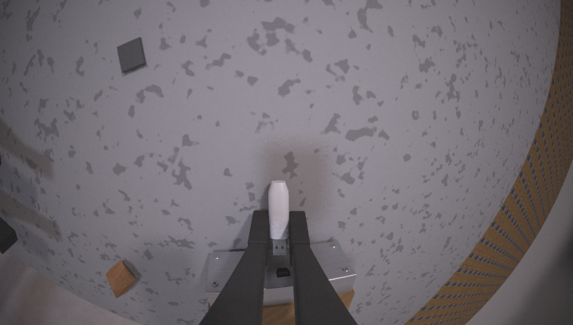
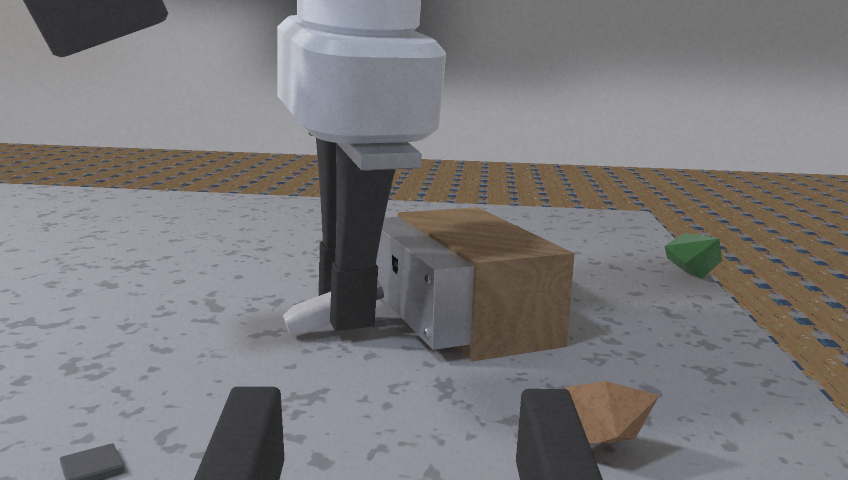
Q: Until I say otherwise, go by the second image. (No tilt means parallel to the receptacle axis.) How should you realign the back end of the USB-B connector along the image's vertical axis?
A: Tilt it up
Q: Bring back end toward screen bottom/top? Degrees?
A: Toward screen top, 14.7°
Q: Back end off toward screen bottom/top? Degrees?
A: Toward screen bottom, 14.7°
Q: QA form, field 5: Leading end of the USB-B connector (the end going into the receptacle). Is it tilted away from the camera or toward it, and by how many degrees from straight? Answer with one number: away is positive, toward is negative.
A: -6.2°
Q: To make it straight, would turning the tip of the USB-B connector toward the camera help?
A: No
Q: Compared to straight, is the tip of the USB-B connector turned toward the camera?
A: Yes
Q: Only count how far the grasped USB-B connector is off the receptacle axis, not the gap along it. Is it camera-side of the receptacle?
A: No.
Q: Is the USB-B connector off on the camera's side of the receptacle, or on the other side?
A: the other side
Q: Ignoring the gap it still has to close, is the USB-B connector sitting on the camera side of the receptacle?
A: No
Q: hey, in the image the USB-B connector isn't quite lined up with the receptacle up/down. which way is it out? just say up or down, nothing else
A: down
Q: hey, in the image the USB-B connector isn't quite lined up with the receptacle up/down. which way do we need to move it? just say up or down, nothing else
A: up
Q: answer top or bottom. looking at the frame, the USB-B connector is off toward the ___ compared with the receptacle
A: bottom
